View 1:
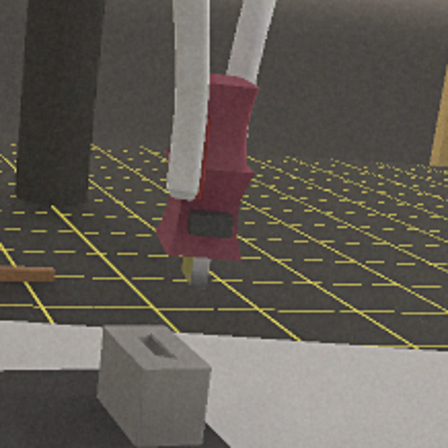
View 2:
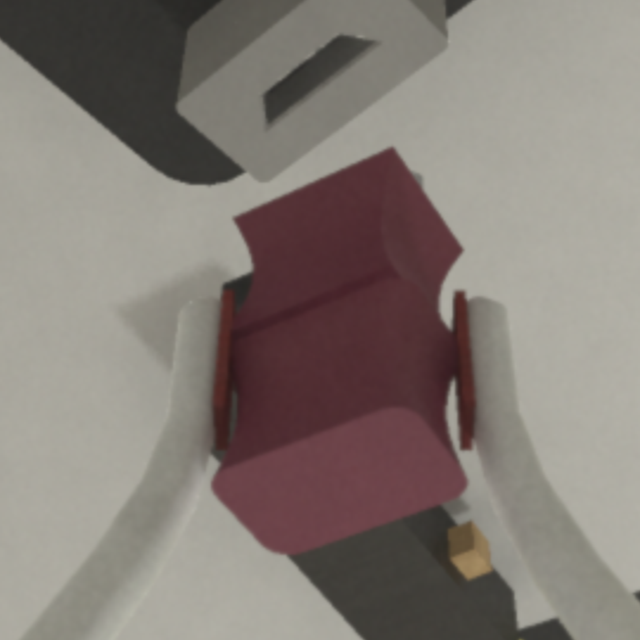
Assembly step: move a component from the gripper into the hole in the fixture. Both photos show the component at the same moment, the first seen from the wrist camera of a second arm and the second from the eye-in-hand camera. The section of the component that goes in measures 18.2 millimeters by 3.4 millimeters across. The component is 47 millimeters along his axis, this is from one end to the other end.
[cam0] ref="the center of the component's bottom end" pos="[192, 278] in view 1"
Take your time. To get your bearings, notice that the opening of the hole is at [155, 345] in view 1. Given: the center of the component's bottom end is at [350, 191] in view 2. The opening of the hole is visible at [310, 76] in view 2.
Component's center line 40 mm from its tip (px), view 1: [215, 111]
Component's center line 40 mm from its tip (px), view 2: [341, 431]
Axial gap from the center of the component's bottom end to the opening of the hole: 17.0 mm
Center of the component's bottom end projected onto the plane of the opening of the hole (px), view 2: [350, 114]
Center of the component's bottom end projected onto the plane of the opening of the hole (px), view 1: [184, 345]

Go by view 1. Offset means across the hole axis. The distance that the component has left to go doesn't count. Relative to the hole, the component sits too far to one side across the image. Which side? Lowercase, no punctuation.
right

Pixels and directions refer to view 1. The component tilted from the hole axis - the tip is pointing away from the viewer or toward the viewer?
Away

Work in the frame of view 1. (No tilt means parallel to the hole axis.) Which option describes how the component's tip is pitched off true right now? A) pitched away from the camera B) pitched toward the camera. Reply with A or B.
A

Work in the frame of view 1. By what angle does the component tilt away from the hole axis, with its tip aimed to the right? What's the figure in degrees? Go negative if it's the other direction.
-1

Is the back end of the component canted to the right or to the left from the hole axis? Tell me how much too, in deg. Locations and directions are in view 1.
Right, 1°

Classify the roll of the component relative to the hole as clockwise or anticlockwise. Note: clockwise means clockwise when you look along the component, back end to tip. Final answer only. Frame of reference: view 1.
Clockwise

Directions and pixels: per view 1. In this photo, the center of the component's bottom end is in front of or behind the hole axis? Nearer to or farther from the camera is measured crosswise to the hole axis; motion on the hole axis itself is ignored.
Behind

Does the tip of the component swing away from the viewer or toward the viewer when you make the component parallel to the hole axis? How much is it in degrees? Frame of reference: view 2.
Away, 2°
